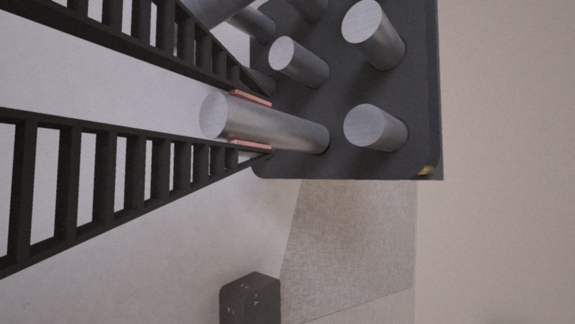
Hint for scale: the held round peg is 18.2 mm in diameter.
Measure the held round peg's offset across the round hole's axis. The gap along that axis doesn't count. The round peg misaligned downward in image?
No

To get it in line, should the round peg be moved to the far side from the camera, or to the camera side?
To the far side from the camera, 5.3 mm.
